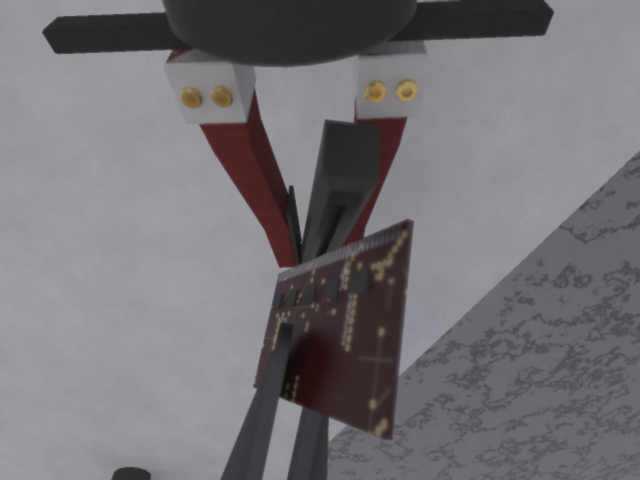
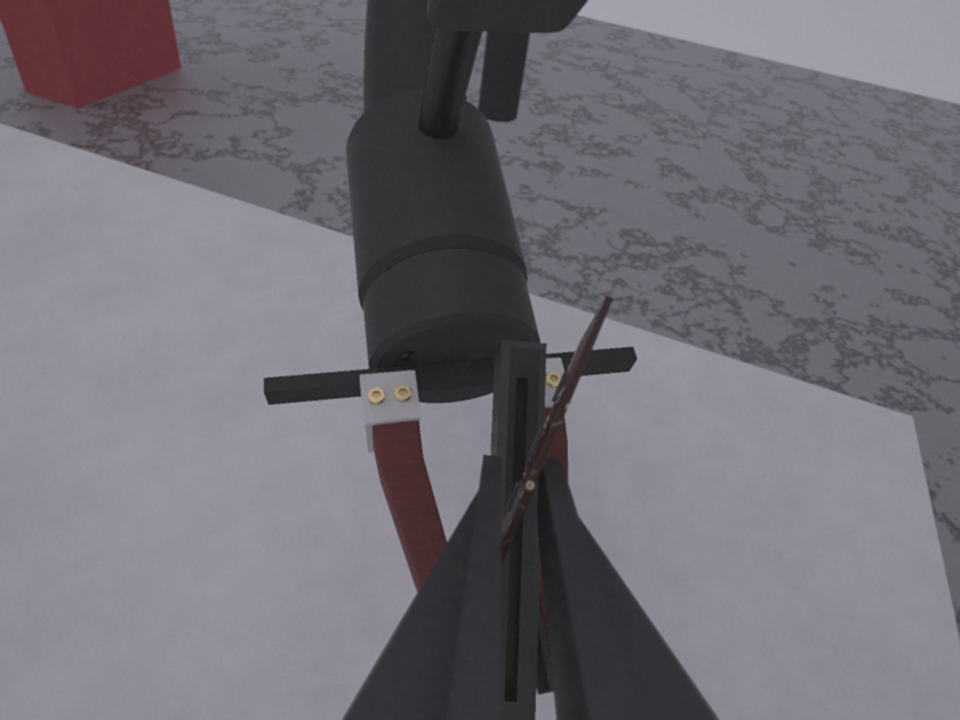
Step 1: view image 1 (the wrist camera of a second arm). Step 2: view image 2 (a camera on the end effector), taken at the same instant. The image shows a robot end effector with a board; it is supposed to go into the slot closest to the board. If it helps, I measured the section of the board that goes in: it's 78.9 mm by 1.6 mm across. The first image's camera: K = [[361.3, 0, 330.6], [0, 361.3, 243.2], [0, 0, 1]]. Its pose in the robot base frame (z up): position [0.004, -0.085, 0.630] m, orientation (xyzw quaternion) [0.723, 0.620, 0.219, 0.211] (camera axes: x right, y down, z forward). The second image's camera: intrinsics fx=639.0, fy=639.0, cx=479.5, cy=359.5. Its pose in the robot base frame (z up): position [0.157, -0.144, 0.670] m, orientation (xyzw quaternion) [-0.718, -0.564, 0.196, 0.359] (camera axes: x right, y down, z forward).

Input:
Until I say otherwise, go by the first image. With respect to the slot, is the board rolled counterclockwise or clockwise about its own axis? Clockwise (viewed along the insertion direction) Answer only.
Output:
Clockwise
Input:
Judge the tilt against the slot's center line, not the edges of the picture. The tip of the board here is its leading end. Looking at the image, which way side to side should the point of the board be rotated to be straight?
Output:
Left
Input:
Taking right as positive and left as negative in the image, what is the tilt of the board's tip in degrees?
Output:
7°
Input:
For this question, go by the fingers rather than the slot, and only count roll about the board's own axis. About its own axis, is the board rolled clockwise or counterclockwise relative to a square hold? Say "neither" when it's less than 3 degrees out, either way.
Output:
Clockwise
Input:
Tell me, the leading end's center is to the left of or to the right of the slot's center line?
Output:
Right
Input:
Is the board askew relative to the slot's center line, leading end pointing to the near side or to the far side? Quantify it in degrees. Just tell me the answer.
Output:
Far side, 3 degrees
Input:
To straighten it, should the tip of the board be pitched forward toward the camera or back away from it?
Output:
The tip should be pitched forward toward the camera.
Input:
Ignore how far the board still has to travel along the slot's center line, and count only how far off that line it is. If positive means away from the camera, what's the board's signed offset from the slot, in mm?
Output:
-12 mm
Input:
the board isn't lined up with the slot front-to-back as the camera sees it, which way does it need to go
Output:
back, away from the camera
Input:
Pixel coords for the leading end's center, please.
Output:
[326, 254]
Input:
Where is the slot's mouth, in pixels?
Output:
[322, 250]
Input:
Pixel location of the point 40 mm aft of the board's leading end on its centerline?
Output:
[301, 392]
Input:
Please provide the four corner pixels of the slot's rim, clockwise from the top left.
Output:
[333, 205], [346, 206], [316, 274], [309, 273]
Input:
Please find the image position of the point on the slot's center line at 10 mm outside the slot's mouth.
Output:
[320, 278]
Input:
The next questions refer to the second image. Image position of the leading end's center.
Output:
[522, 485]
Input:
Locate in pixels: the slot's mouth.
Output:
[516, 532]
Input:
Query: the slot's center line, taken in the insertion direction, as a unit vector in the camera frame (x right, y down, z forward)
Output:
[-0.11, 0.16, 0.98]
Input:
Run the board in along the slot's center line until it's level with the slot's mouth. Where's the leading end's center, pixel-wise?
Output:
[518, 485]
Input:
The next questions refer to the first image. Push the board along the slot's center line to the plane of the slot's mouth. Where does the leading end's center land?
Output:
[326, 240]
